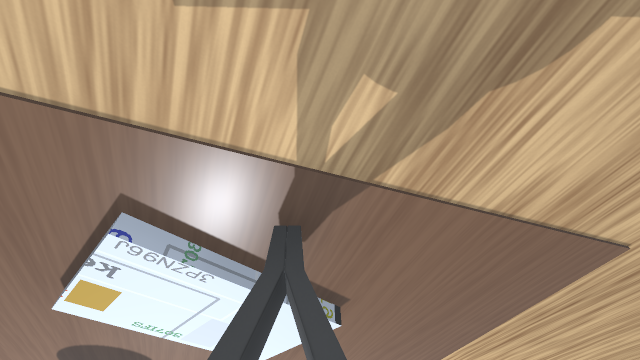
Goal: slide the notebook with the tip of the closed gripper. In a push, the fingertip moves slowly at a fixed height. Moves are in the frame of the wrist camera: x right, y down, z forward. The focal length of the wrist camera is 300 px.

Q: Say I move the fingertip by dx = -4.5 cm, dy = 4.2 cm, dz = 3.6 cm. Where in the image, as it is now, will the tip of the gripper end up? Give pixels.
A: (219, 298)

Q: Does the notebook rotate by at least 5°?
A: No.
